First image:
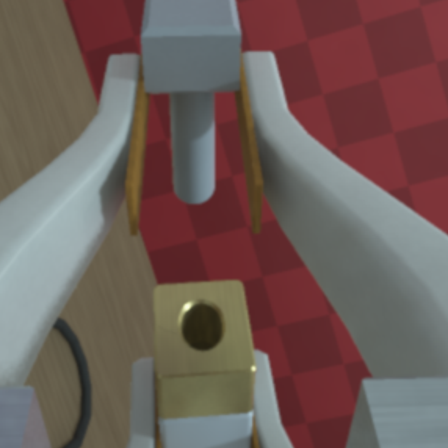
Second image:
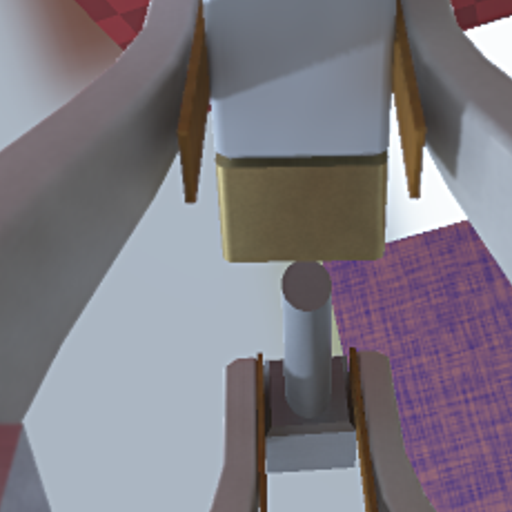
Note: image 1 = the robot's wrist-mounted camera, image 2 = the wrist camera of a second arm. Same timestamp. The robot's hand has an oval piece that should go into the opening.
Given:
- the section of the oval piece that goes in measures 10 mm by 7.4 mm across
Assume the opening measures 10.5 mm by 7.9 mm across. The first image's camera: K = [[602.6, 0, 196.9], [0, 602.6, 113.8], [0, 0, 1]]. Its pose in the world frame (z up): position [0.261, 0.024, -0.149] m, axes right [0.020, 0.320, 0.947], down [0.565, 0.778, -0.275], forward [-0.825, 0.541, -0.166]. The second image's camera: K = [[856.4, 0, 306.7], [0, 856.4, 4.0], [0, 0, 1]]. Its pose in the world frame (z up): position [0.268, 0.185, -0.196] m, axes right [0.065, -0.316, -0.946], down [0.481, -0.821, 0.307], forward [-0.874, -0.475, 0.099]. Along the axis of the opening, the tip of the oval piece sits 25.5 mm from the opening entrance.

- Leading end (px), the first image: [194, 185]
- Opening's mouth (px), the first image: [201, 324]
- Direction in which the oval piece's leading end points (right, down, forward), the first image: [0.01, 0.82, 0.57]
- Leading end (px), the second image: [306, 284]
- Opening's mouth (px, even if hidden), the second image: [302, 200]
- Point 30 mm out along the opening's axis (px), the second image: [305, 367]
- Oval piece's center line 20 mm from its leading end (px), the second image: [307, 375]
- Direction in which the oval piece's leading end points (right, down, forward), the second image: [-0.01, -0.88, -0.48]
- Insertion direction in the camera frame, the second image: [-0.01, -0.88, -0.48]
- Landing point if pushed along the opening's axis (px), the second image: [304, 145]
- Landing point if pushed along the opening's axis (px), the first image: [195, 280]
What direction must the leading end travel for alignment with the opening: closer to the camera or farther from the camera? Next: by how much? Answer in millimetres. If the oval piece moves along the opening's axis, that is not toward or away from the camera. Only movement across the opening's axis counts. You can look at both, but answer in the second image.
10.6 mm closer
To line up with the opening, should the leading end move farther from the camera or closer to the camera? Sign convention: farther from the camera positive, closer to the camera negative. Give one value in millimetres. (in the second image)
-10.6
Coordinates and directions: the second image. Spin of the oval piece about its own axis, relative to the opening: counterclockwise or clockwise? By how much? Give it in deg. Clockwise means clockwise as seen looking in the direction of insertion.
3° clockwise
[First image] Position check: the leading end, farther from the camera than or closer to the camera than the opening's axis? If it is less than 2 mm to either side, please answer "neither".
Farther
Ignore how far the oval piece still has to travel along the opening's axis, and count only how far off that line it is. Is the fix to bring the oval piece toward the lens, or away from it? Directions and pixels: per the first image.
Toward the lens, 10.6 mm.
